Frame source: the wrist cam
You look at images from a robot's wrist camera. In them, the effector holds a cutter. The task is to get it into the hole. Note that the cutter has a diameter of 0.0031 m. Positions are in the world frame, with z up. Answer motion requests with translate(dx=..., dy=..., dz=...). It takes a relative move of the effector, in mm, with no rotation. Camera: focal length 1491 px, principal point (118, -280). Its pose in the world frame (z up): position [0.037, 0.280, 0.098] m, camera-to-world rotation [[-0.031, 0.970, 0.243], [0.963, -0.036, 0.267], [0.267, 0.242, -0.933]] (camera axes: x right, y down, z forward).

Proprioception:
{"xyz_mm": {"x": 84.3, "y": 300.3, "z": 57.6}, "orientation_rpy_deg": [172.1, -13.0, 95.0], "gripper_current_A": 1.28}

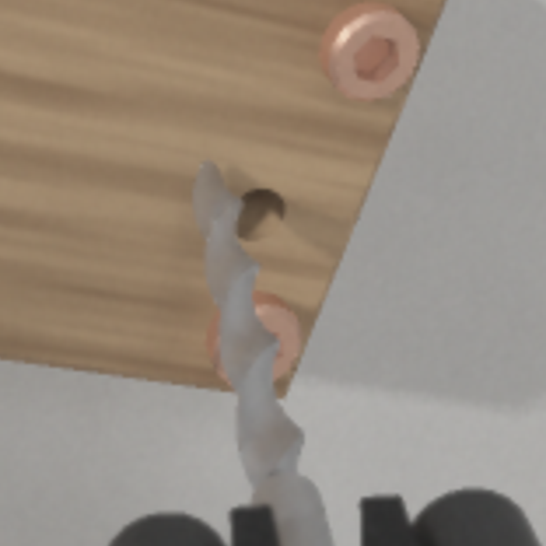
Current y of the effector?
300.3 mm
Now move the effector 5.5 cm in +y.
translate(dx=0.0, dy=55.0, dz=0.0)
